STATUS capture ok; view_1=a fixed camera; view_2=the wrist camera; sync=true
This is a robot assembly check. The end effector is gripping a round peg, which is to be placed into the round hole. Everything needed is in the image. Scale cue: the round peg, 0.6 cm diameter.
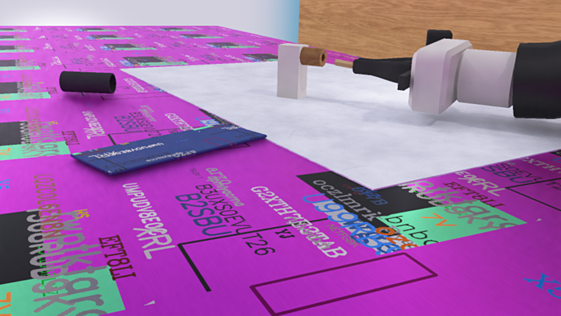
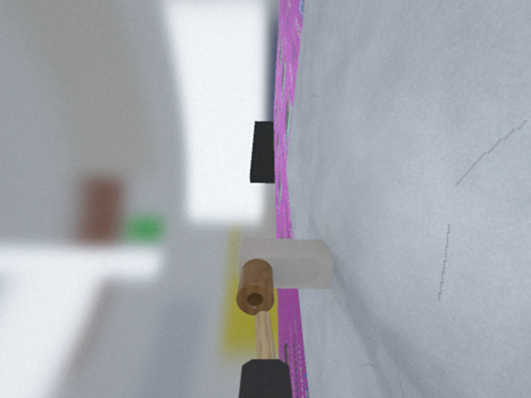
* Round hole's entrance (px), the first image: (323, 57)
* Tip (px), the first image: (335, 62)
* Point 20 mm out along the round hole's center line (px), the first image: (342, 59)
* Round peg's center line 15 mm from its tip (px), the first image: (349, 65)
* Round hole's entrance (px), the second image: (255, 300)
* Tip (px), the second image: (262, 315)
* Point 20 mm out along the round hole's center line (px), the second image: (252, 341)
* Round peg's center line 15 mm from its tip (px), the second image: (266, 354)
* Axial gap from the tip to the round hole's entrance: 11.2 mm
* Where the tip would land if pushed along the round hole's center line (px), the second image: (263, 295)
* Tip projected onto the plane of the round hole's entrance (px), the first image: (324, 61)
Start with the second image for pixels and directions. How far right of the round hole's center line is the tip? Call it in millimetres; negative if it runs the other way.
3.4
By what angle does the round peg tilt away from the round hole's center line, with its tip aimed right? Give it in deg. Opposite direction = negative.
-5
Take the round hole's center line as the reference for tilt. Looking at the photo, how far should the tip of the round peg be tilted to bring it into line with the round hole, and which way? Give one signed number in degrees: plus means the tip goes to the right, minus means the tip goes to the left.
5°
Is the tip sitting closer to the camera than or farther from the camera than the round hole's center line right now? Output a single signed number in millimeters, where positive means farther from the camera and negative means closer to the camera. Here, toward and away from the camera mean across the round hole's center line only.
-3.0
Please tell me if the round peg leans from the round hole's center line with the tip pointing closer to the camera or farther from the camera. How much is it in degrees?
Closer, 2 degrees
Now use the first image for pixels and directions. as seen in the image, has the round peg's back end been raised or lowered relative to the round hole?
it's been lowered.
